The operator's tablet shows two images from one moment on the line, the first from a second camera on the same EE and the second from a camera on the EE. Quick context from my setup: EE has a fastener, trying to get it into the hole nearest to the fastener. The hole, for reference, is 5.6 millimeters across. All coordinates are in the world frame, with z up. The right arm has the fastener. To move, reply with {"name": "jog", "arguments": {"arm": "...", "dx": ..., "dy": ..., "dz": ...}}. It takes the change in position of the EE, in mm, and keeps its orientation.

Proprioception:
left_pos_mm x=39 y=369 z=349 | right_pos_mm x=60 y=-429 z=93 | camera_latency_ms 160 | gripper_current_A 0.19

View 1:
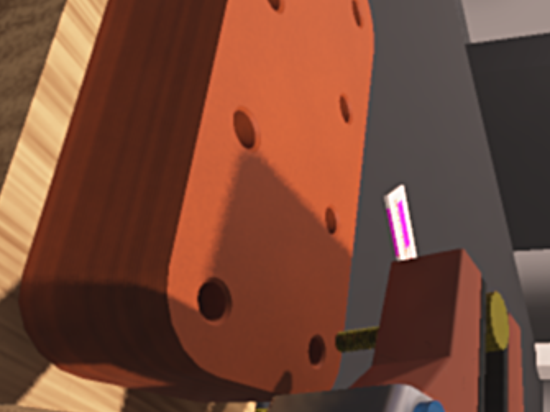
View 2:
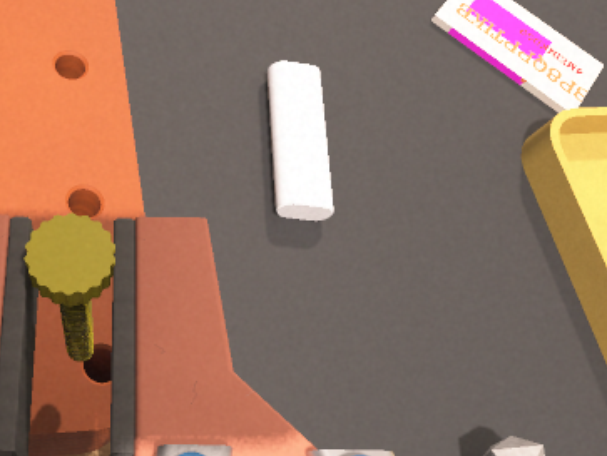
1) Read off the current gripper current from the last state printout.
0.19 A
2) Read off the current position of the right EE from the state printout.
x=60 y=-429 z=93
